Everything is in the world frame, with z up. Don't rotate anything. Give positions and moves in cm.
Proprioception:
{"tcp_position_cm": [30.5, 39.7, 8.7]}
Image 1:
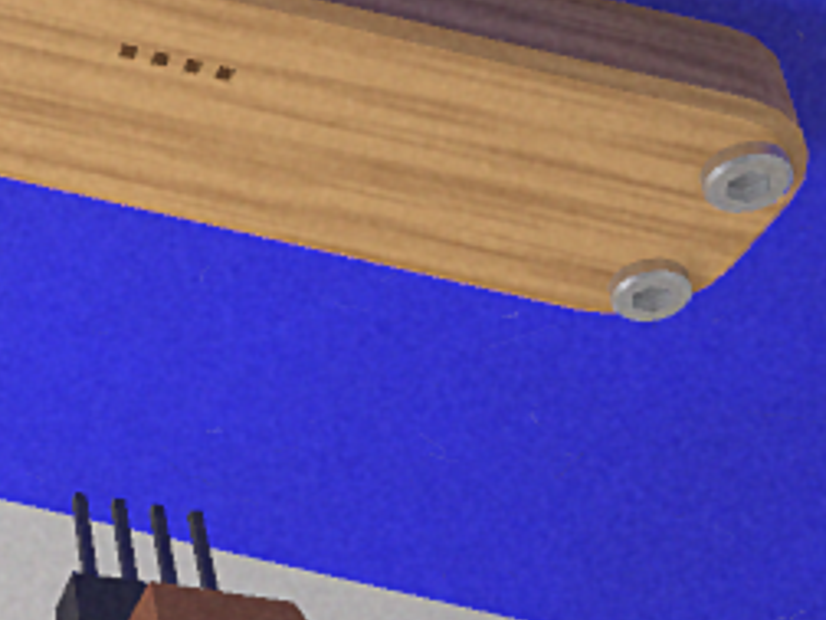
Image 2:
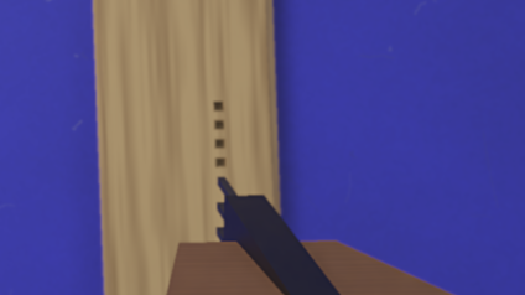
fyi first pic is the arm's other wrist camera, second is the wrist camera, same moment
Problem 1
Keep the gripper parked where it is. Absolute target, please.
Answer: [30.5, 39.7, 8.7]

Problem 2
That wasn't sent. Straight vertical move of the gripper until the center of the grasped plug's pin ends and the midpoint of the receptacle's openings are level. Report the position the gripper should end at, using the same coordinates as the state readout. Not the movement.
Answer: [30.5, 39.7, 4.7]
